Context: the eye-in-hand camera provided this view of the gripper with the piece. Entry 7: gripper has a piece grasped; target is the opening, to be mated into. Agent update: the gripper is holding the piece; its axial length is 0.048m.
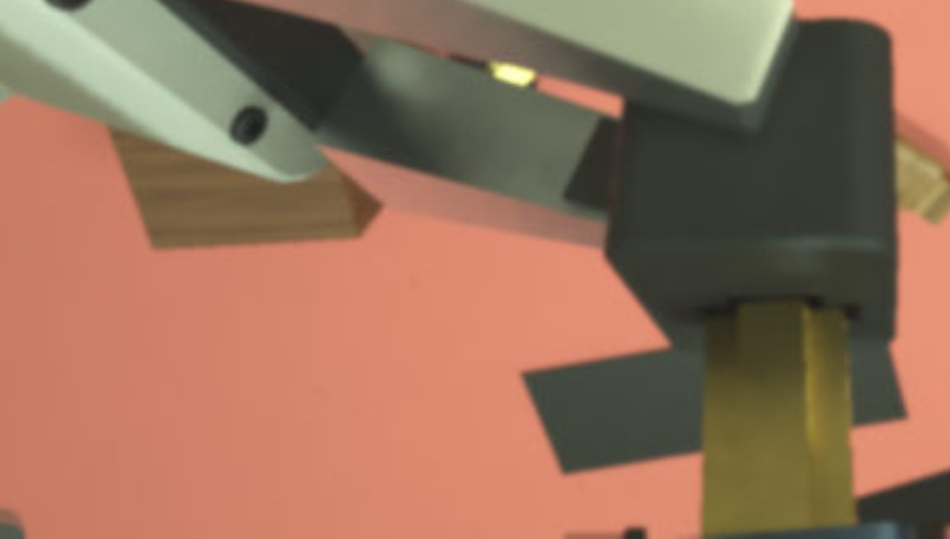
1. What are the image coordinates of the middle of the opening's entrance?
(780, 317)

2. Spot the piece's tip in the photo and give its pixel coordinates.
(777, 322)

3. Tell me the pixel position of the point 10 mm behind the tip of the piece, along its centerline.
(779, 432)

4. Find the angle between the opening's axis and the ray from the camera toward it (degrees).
76.3

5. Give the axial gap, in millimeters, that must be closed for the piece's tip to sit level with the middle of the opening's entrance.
1.1 mm

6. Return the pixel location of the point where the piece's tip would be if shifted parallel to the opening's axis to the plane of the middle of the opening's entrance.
(778, 311)

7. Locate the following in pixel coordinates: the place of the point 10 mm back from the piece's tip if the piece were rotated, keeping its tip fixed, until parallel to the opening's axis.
(774, 434)

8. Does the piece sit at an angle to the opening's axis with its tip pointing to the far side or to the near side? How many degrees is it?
5.1° to the far side

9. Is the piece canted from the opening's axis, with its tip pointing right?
no

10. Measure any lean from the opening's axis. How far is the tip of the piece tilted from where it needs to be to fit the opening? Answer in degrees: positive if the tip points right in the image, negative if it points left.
-2.7°

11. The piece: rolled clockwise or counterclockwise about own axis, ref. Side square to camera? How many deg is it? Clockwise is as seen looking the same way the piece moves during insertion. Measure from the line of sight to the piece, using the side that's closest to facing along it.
4.8° counterclockwise

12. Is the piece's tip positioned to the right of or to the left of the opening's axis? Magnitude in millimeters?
0.3 mm left
